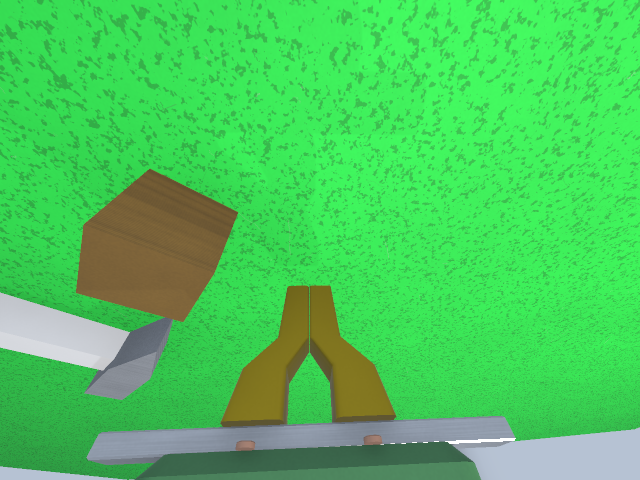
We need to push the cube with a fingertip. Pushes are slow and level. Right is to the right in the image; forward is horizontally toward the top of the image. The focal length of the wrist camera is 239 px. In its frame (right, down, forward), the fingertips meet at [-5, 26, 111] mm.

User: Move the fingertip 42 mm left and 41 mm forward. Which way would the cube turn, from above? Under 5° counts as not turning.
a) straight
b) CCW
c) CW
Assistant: b

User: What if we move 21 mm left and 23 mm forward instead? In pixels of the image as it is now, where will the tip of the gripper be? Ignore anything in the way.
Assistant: [255, 262]

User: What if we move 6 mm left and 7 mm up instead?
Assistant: [296, 309]

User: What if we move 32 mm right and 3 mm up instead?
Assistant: [378, 299]

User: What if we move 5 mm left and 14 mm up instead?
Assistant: [298, 323]
